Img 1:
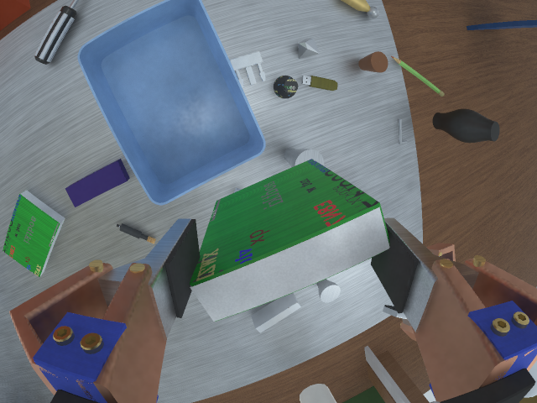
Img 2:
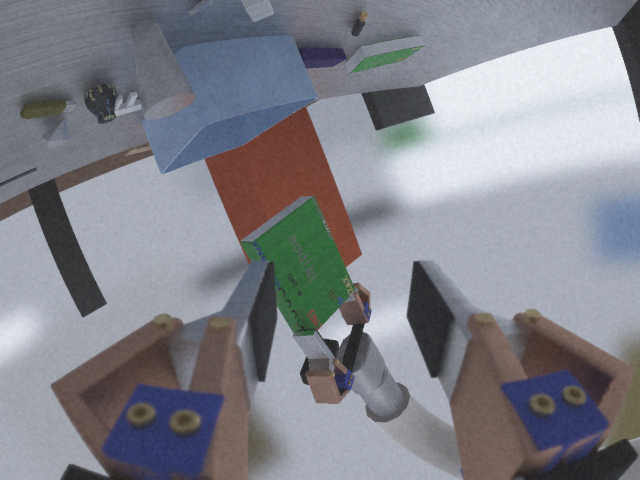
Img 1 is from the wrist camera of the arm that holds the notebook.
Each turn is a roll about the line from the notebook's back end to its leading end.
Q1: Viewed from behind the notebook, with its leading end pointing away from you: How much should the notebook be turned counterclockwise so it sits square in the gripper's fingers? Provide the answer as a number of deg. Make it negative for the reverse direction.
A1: -23
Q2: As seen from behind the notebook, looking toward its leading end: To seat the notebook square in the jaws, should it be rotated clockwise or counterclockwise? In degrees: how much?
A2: clockwise, 23°
